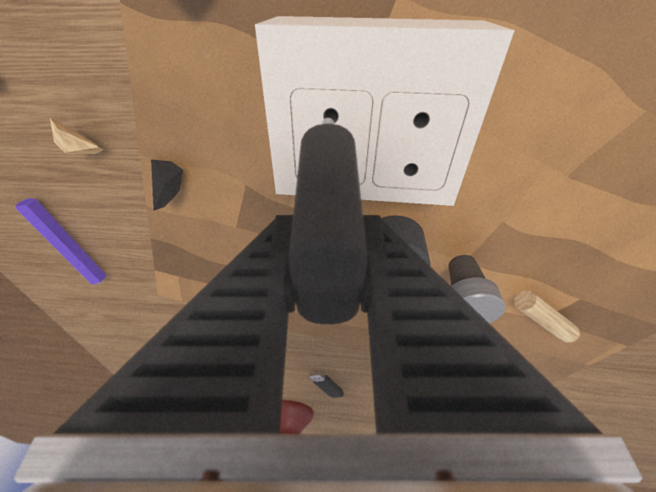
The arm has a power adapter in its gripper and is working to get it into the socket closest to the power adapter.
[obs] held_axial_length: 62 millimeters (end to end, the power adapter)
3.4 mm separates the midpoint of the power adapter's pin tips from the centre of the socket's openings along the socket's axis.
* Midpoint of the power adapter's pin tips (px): (328, 147)
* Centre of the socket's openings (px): (330, 141)
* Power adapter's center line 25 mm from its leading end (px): (328, 191)
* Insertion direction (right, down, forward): [0.11, -0.66, 0.74]
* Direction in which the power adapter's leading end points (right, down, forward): [0.00, -0.78, 0.63]
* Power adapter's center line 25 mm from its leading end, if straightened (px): (319, 180)
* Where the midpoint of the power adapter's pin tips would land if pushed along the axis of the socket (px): (328, 143)

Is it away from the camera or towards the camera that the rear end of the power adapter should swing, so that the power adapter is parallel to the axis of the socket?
Towards

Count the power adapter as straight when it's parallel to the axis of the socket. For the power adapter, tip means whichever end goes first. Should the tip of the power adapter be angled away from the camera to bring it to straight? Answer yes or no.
yes

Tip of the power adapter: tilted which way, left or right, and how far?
8.2° to the left

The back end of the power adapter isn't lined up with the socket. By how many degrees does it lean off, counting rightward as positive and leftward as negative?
+8.2°

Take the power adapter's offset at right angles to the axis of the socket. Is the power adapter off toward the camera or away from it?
away

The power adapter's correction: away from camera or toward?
Toward the camera.
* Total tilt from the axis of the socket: 11.5 degrees
